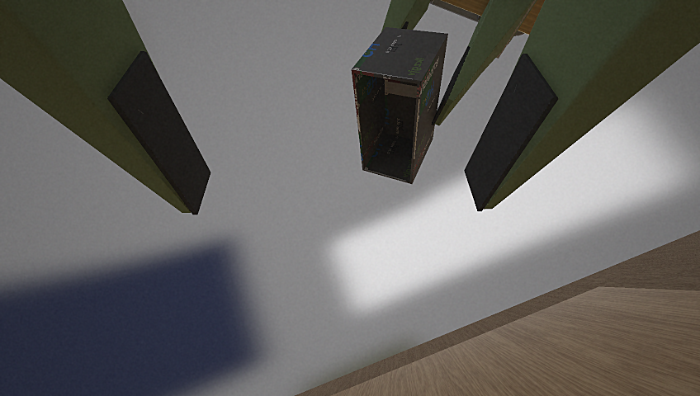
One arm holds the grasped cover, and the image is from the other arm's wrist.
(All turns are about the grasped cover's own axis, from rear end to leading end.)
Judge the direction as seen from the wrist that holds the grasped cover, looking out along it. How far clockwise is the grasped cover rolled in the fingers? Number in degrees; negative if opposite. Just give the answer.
16

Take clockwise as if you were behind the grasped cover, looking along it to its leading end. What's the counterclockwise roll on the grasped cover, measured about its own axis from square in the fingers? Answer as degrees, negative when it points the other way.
-16

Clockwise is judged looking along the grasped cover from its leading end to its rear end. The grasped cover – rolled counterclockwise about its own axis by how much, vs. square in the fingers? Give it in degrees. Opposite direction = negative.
16
